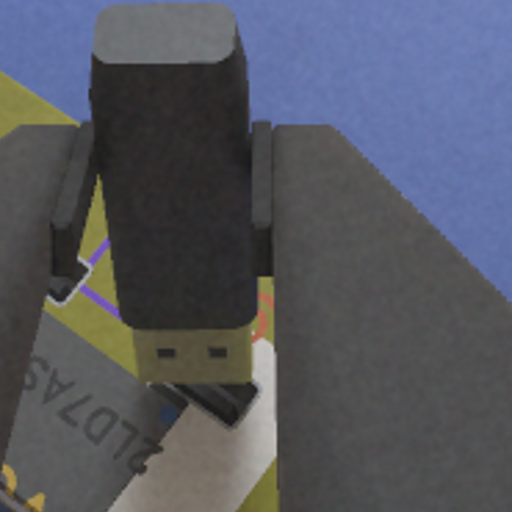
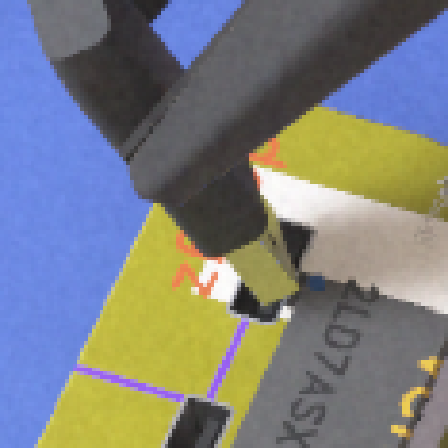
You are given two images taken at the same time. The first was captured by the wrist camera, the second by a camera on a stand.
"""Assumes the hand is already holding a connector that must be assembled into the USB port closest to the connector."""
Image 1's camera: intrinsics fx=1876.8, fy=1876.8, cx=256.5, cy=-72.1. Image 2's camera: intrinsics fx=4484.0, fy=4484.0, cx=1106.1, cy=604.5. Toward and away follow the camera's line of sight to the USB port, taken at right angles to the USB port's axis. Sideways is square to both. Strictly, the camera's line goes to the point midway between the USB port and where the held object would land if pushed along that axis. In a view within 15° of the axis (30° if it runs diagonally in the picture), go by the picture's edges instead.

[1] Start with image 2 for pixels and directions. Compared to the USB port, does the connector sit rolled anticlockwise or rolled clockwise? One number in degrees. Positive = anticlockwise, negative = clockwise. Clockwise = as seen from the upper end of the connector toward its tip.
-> +38
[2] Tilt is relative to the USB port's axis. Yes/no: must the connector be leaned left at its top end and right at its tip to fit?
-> no
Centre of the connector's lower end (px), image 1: (195, 366)
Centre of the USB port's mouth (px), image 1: (199, 375)
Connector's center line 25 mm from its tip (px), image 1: (181, 217)
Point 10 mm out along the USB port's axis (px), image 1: (186, 343)
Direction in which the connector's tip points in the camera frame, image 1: [0.03, 0.73, 0.68]
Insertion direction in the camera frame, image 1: [0.11, 0.53, 0.84]
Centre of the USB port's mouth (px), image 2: (271, 270)
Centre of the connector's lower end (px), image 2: (268, 256)
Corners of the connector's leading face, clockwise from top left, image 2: (235, 223), (273, 206), (301, 290), (263, 307)
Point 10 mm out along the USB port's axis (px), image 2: (259, 222)
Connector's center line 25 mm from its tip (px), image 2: (173, 138)
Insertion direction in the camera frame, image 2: [-0.04, 0.45, 0.89]
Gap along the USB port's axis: 0.29 cm
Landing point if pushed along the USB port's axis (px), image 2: (271, 270)
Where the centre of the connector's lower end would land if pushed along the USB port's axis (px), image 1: (199, 375)
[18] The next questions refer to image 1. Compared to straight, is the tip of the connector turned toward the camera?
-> Yes
